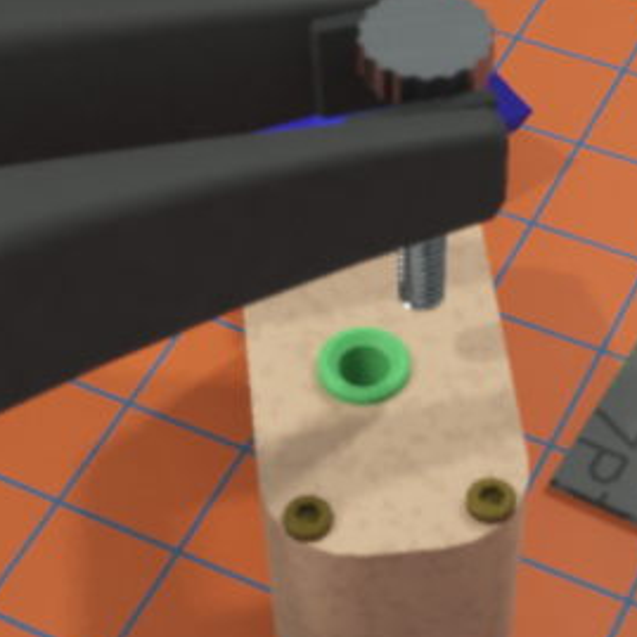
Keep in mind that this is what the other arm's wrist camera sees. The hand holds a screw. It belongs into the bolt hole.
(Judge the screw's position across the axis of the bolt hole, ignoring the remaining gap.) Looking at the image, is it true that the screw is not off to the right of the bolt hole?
No

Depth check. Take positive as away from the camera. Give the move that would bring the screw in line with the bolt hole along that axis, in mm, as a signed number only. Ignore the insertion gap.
-2
